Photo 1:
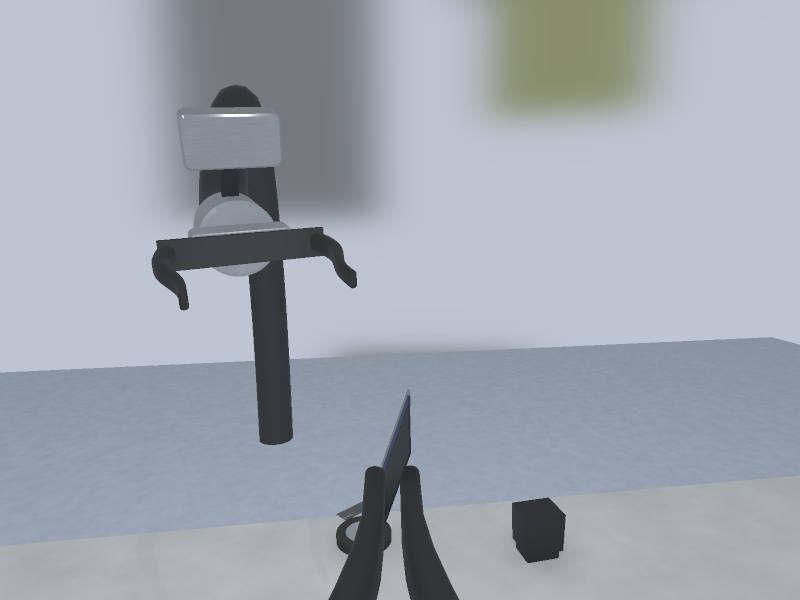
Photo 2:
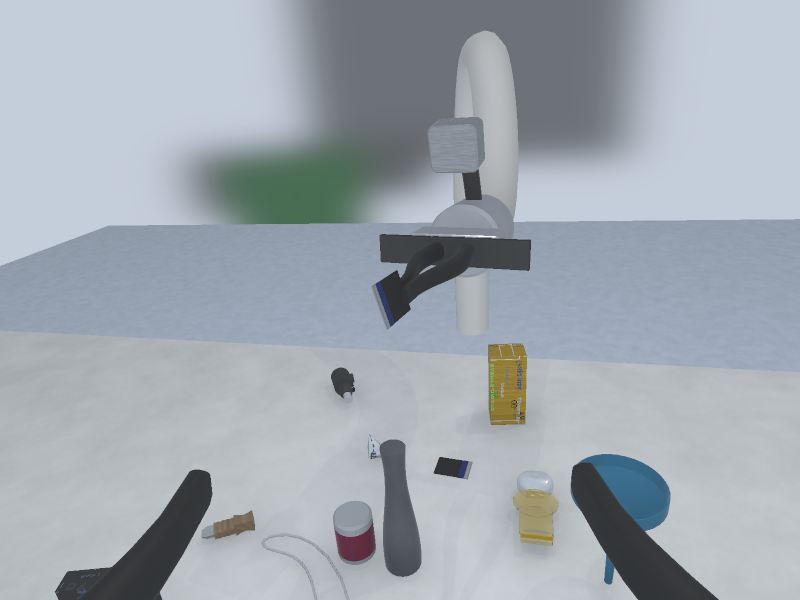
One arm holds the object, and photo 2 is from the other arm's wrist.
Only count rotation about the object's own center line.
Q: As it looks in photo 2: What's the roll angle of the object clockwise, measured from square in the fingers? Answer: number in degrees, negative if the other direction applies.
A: -18
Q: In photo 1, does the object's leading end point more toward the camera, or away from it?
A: away
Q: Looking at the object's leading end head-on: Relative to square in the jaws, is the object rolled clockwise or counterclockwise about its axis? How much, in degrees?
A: counterclockwise, 18°
